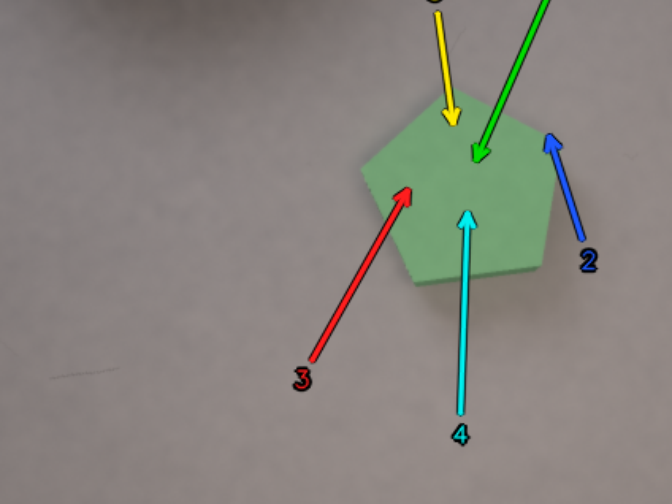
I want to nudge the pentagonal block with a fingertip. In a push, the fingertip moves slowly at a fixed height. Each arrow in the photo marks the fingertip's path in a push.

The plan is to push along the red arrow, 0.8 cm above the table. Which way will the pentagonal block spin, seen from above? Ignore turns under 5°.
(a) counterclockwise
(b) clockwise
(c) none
b
